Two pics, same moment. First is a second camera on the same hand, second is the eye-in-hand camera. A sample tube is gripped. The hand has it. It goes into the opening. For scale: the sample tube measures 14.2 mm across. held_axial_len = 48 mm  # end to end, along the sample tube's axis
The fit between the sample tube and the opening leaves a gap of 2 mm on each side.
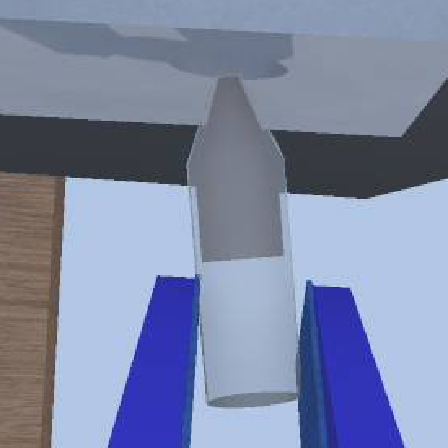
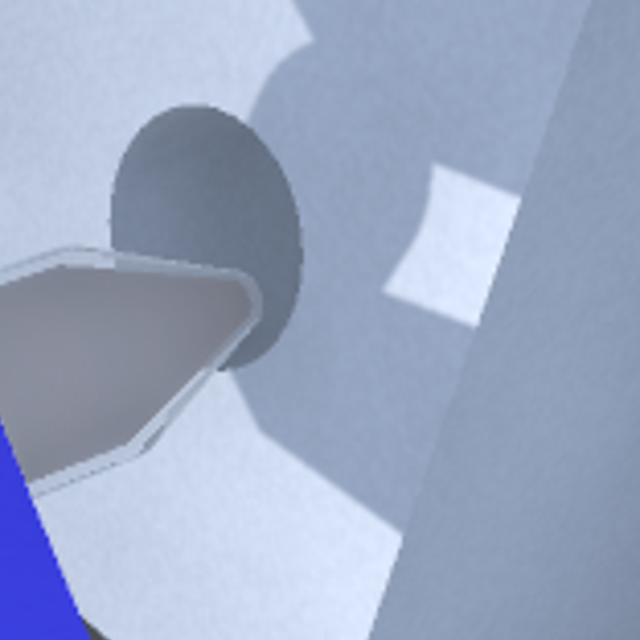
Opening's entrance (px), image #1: (228,67)
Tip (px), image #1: (228,72)
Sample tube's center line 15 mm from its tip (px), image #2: (66,364)
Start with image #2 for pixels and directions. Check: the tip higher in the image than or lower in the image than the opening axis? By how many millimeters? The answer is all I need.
Lower, 4.4 mm
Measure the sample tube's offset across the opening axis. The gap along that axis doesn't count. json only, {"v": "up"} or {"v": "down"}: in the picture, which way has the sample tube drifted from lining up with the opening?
{"v": "down"}
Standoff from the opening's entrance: 2.2 mm
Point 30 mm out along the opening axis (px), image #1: (216,264)
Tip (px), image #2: (244,297)
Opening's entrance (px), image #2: (201,238)
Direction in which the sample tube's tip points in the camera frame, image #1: [-0.08, -1.00, -0.05]
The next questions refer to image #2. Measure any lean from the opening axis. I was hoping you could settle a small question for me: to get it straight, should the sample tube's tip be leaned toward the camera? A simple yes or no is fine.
No
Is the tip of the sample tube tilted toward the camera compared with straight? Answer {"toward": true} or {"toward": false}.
{"toward": true}
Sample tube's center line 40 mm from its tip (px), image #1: (250,347)
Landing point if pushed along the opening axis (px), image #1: (229,57)
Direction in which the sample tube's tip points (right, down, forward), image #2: [0.84, -0.30, 0.46]
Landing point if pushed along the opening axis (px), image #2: (268,292)
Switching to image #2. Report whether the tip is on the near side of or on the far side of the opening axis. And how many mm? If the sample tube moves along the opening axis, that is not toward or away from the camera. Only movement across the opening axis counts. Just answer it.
Near side, 5.0 mm
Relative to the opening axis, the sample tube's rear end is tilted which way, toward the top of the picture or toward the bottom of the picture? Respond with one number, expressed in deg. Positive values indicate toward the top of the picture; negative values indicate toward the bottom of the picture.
-6
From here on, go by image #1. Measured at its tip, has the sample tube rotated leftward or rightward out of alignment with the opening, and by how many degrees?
Leftward, 8°
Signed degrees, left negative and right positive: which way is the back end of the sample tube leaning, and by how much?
+8°
